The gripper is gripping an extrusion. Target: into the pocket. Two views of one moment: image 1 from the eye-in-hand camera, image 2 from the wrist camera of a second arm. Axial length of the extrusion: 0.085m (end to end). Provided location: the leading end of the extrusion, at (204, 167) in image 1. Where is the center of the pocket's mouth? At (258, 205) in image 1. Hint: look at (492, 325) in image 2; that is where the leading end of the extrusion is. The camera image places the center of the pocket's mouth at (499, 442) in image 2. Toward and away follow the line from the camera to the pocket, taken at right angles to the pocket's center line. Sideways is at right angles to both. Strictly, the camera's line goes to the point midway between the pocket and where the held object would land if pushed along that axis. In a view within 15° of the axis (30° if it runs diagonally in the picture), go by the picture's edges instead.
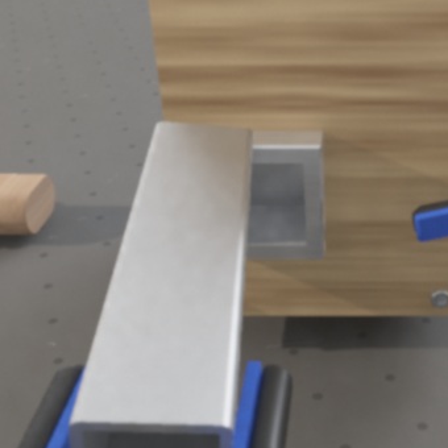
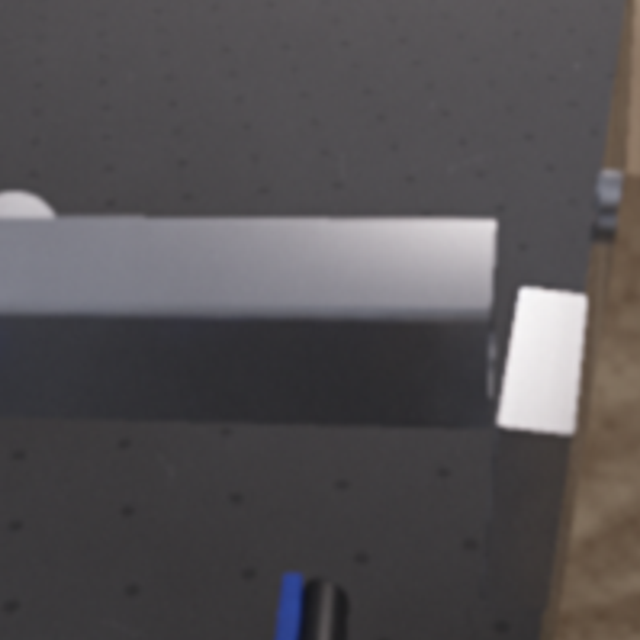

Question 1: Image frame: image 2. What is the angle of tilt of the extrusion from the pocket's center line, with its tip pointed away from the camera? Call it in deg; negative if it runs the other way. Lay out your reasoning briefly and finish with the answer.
Tip at (492, 325)
50 mm back along its center line: (116, 318)
If it were straight, that would be at (122, 282)
The difference has a component of 4.0 px towards the camera
At about 2.69 px/mm, that's 4.0 / 2.69 = 1.5 mm
Its tail end leans asin(1.5 / 50) = 2° that way, so its tip points away from the camera
Answer: 2
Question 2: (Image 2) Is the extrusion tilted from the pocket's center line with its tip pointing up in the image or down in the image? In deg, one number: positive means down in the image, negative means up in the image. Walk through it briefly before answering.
Tip at (492, 325)
50 mm back along its center line: (116, 318)
If it were straight, that would be at (122, 282)
The difference has a component of 37.5 px down in the image
At about 7.47 px/mm, that's 37.5 / 7.47 = 5.0 mm
Its tail end leans asin(5.0 / 50) = 6° that way, so its tip points up in the image
Answer: -6
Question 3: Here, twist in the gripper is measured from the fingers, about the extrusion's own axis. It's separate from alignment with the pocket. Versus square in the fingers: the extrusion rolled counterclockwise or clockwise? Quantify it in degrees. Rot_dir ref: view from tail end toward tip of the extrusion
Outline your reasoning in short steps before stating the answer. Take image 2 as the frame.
Across its tip, its midline runs from (492, 381) to (492, 263)
Square in the fingers, that would run from (491, 387) to (493, 258)
So it's rolled about 7° clockwise
Answer: 7° clockwise
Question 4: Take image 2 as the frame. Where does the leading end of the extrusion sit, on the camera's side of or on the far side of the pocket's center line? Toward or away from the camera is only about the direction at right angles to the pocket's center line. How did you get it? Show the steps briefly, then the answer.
Image 2: tip at (492, 325), pocket at (499, 442)
Image 1: tip at (204, 167), pocket at (258, 205)
Let g be the gap along the axis, d the offset away from image 2's camera, and s the offset downward in image 2
s ≈ -14.9 mm
In image 2 it looks 2.8 mm out along the axis: 1.0 g - 0.04 d = 2.8
In image 1 it looks -5.2 mm out along the axis: 0.47 g + 0.7 d + 0.54 s = -5.2
Solving: g = 2.9 mm, d = 2.1 mm
Answer: Far side
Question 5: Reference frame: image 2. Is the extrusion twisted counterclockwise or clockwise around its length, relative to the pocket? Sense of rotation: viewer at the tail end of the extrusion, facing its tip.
Clockwise
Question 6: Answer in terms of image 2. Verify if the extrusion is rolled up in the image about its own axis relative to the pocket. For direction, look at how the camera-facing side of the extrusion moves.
No
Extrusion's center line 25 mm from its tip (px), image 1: (193, 230)
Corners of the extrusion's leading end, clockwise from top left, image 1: (155, 121), (253, 128), (249, 210), (157, 204)
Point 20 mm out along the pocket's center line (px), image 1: (247, 251)
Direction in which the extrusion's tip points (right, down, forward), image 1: [-0.08, -0.55, 0.83]
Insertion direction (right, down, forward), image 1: [0.00, -0.49, 0.87]
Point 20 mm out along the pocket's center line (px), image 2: (345, 422)
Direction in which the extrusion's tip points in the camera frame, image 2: [1.00, 0.02, -0.10]
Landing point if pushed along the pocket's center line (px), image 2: (514, 327)
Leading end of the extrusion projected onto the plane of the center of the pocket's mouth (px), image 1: (206, 161)
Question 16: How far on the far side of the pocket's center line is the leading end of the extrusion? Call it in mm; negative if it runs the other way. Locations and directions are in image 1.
-6.4
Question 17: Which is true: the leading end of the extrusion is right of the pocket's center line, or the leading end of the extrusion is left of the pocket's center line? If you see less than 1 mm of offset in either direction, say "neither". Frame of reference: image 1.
Left
